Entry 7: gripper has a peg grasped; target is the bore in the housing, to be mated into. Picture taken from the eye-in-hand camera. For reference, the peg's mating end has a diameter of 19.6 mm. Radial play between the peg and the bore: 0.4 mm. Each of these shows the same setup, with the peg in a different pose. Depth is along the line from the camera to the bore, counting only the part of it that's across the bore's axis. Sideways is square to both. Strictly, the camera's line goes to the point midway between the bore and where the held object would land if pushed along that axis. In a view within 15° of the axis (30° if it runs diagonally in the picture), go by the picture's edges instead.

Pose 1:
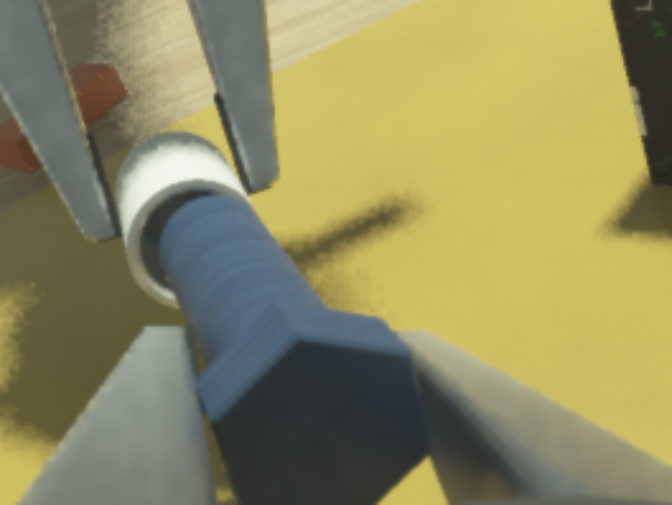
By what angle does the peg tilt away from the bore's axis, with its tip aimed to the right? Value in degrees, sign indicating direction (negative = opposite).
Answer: -3.2

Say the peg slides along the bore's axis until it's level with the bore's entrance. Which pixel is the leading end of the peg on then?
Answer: (209, 242)

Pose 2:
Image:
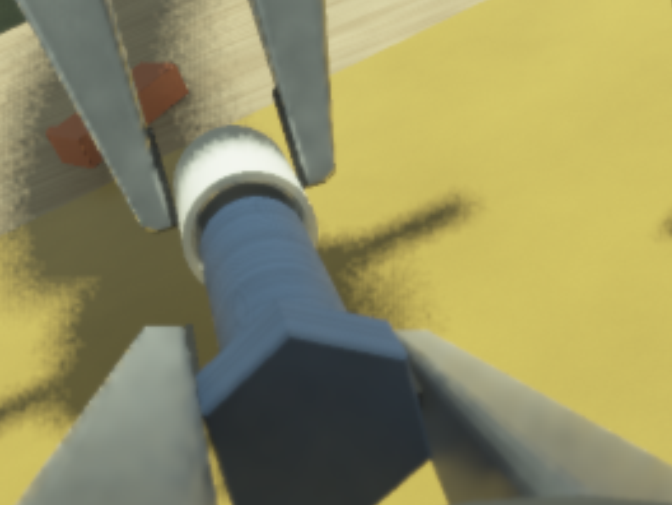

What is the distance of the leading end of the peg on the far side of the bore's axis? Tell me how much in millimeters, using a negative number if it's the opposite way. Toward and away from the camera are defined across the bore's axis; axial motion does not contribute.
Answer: 0.0

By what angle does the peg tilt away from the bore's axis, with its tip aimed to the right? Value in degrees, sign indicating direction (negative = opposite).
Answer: 0.0

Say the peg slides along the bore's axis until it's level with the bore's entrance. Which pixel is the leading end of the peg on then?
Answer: (250, 236)
